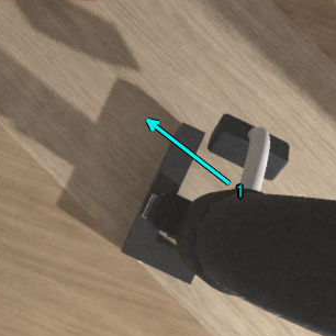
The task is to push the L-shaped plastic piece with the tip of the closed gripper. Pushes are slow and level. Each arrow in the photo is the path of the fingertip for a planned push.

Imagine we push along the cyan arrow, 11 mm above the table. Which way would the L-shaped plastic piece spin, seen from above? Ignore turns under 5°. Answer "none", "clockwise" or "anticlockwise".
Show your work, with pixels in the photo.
The push goes from (228, 182) to (148, 120).
In the photo, it goes mostly left.
The center of mass is at (164, 210).
The push's line passes above the center of mass.
Pushing left, above the center of mass, turns it counterclockwise.
Answer: anticlockwise
